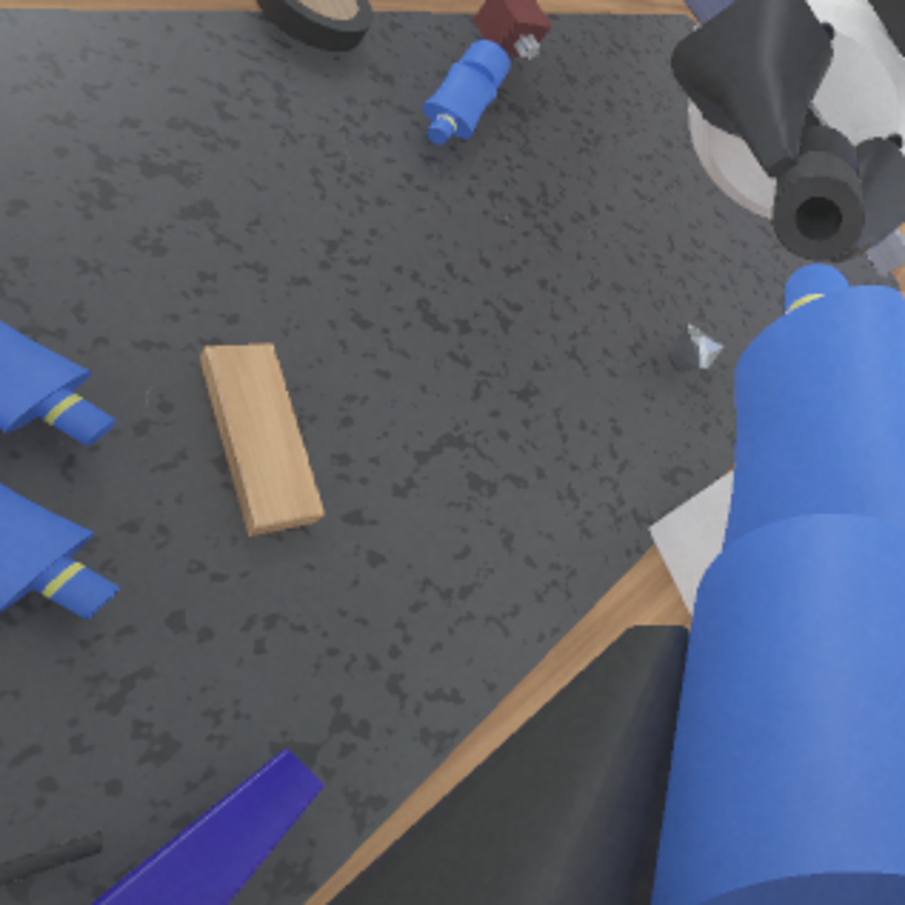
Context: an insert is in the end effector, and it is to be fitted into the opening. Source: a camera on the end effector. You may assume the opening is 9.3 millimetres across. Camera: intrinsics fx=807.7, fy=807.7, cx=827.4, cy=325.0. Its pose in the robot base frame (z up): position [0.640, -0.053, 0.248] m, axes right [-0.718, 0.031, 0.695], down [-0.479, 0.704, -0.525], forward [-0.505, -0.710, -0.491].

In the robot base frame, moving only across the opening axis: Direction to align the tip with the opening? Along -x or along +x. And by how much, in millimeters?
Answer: 8.7 mm -x

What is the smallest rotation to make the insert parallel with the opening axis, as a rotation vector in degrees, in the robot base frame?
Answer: [0, 0, -2]

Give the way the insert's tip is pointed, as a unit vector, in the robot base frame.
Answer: [-0.18, -0.97, -0.18]

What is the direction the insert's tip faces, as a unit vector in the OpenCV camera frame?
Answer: [-0.03, -0.50, 0.86]

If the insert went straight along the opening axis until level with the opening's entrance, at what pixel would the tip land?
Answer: (817, 154)

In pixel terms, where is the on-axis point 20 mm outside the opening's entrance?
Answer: (818, 260)

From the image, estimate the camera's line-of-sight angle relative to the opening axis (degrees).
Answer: 21

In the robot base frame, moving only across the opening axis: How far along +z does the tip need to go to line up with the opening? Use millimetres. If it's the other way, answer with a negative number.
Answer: -9.1

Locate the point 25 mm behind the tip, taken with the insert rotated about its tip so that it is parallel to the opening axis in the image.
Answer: (816, 404)

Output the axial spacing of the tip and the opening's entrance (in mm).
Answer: 58.4

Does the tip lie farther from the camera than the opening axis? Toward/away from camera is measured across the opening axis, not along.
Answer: No

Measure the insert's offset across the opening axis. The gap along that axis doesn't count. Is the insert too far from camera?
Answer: No

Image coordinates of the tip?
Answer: (817, 291)

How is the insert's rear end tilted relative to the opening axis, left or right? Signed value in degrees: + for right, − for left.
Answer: 1

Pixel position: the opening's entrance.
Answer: (818, 219)
